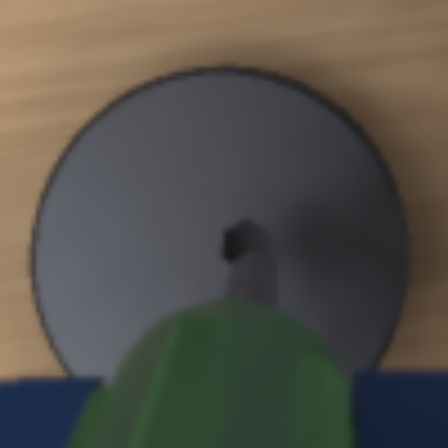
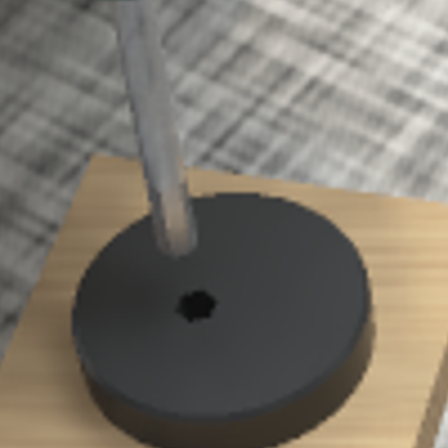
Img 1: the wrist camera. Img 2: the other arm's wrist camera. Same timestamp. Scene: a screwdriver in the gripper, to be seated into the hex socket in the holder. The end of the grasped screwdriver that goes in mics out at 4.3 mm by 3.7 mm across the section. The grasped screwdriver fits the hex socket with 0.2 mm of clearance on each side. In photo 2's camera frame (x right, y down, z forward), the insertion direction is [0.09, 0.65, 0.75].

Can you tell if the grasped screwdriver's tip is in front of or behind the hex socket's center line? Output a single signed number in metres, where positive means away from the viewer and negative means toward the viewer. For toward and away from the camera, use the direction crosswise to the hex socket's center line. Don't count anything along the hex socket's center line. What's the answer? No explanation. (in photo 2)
0.0019
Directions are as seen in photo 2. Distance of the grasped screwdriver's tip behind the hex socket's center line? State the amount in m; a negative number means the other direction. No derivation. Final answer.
0.0019
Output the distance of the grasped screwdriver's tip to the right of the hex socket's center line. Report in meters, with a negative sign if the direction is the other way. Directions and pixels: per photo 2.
-0.0005
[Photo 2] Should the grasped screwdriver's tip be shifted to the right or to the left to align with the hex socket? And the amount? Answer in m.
0.0005 m right
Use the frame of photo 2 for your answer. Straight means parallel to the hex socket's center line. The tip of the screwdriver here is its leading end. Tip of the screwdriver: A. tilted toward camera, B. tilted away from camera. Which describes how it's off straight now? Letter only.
A
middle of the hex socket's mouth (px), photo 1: (246, 245)
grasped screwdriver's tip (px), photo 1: (255, 274)
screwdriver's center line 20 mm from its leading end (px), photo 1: (243, 338)
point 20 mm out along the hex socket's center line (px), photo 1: (227, 274)
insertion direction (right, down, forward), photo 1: [0.02, 0.08, 1.00]
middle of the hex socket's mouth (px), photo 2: (196, 305)
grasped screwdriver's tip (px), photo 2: (178, 246)
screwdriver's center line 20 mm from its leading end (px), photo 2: (150, 102)
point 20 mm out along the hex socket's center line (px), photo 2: (169, 180)
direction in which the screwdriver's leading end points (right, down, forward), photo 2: [0.10, 0.73, 0.68]
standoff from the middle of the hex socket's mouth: 0.0078 m
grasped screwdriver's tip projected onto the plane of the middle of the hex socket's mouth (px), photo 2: (188, 293)
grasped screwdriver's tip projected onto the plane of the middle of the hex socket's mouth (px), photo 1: (261, 263)
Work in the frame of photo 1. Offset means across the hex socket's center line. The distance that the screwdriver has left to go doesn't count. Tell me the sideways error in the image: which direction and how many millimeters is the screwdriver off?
Right, 1.3 mm
